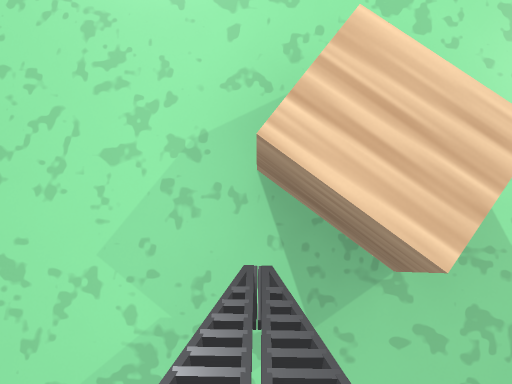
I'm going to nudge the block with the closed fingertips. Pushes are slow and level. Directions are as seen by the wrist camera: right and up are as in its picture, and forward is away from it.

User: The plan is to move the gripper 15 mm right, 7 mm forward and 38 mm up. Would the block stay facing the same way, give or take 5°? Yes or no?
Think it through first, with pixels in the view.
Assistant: The push goes from (257, 270) to (307, 140).
In the view, it goes mostly up.
The center of mass is at (378, 151).
The push's line passes left of the center of mass.
Pushing up, left of the center of mass, turns it clockwise.
Answer: No
